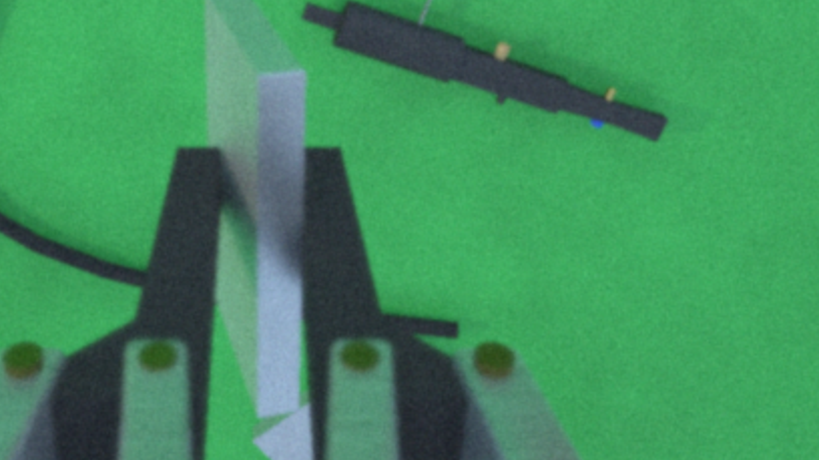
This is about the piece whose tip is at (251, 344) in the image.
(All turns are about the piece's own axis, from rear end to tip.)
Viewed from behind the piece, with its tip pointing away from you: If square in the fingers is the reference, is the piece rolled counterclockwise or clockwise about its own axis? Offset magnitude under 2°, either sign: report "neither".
counterclockwise
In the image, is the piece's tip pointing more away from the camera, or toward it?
away
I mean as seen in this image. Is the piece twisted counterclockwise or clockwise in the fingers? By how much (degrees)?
counterclockwise, 14.6°
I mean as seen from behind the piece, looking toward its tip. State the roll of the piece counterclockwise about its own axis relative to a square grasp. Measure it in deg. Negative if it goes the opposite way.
14.6
